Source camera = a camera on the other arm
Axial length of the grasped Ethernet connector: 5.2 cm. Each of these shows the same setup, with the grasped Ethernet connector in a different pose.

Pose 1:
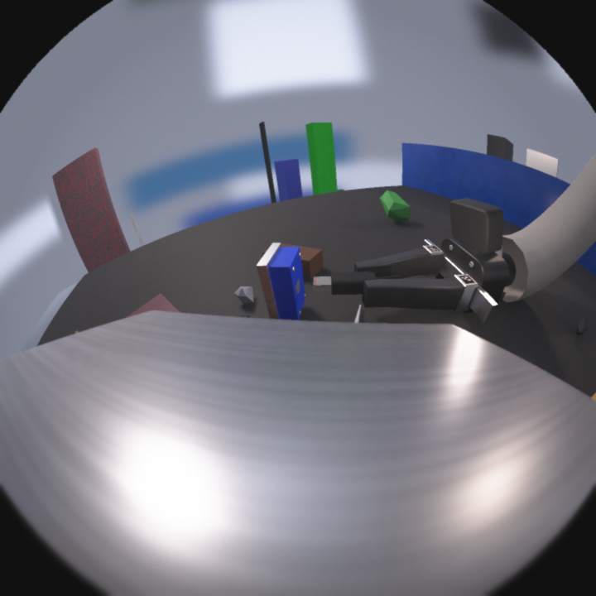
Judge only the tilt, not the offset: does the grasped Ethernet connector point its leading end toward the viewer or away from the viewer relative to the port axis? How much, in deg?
6° toward
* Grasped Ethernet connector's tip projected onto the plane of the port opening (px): [298, 283]

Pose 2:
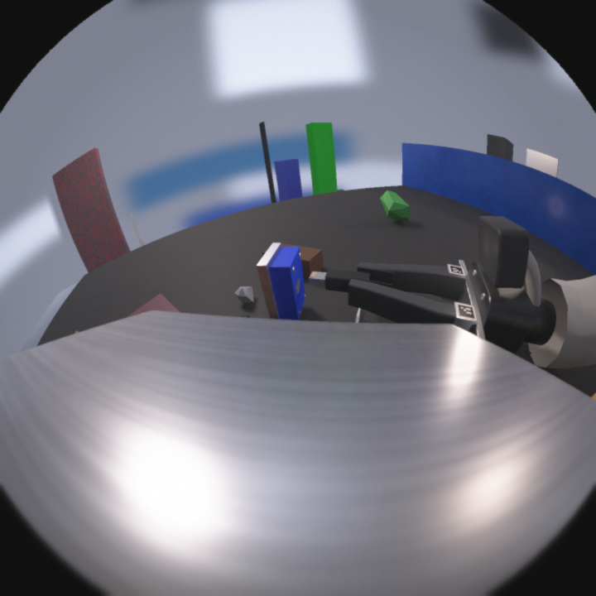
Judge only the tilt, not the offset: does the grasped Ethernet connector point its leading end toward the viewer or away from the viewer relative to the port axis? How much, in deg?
7° away
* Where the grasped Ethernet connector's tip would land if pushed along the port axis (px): [301, 277]

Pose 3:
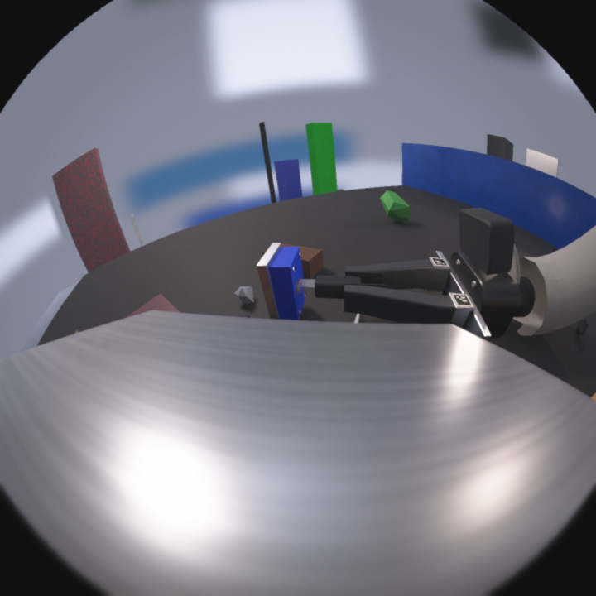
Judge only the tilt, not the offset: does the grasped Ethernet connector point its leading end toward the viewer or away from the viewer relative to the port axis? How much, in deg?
0°
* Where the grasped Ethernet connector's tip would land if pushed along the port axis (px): [298, 285]

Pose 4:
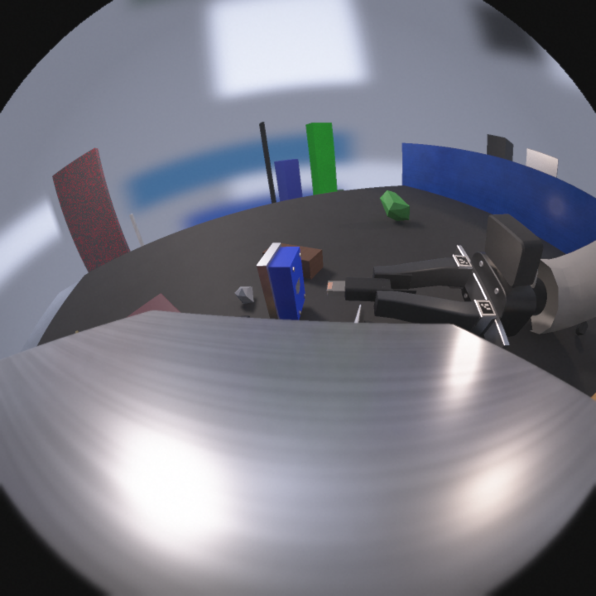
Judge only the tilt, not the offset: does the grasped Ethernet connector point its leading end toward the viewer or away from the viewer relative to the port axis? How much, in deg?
3° away
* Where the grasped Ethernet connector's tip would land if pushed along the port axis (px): [298, 287]

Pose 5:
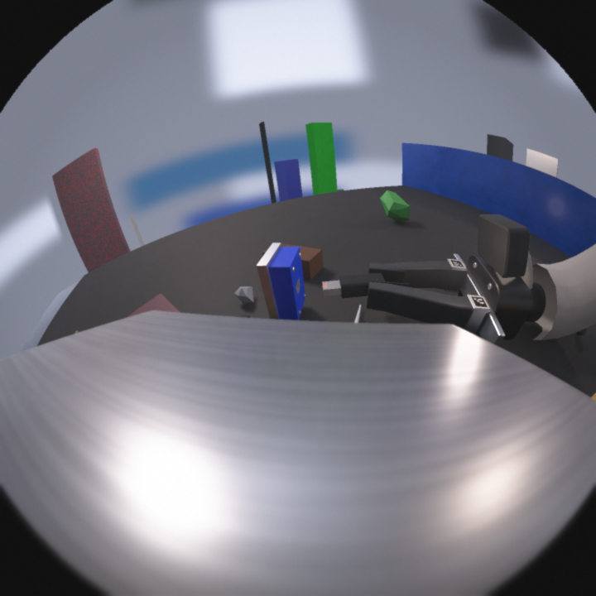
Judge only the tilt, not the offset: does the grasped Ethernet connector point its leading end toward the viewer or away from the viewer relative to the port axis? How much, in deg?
8° toward
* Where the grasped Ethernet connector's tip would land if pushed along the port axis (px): [298, 288]

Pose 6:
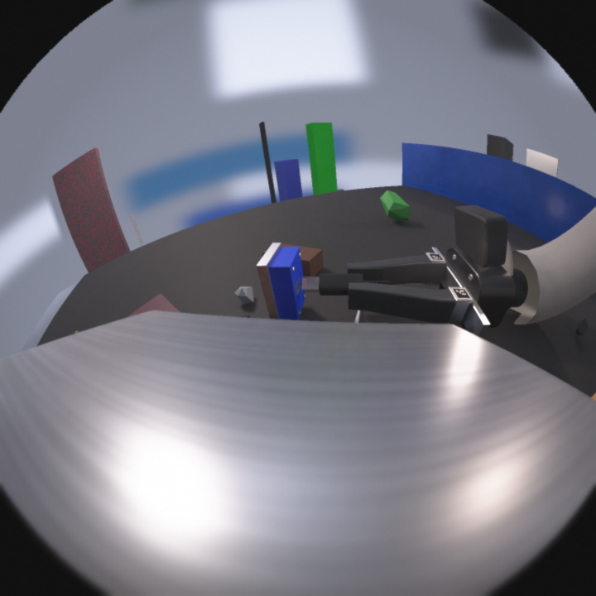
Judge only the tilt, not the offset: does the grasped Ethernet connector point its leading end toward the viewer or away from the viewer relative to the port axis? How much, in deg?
3° toward
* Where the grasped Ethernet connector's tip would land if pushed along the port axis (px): [299, 284]

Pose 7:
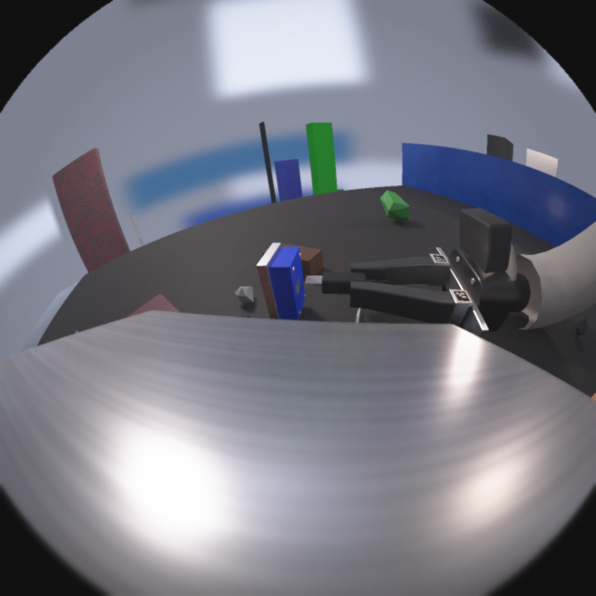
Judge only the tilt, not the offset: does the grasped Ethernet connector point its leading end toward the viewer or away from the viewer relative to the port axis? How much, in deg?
1° toward
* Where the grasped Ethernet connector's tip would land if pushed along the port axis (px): [300, 282]

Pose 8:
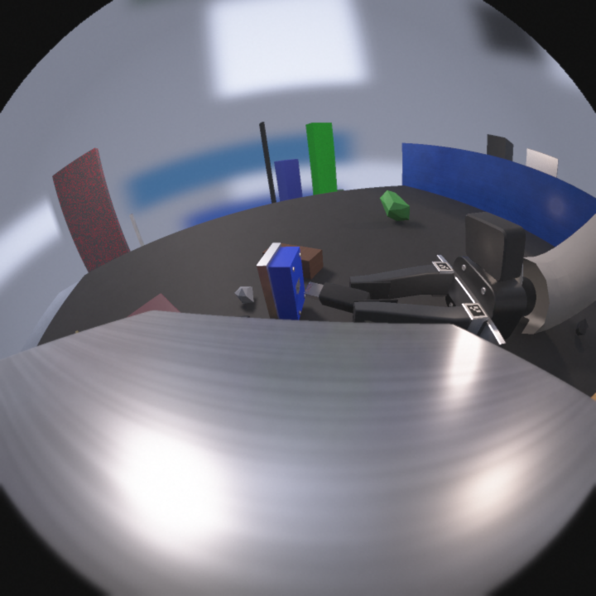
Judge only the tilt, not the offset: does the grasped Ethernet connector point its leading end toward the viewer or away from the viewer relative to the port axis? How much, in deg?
17° away
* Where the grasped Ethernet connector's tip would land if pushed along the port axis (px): [297, 289]
